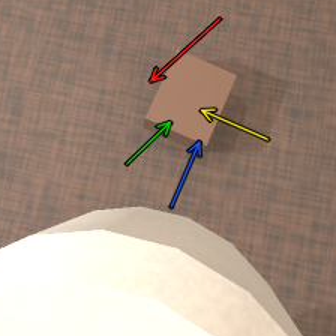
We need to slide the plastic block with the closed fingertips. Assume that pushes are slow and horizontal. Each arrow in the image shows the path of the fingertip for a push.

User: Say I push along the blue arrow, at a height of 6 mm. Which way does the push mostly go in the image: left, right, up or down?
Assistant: up

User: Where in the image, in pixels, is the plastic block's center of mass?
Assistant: (188, 102)

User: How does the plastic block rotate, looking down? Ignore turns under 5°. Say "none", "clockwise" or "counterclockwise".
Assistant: counterclockwise
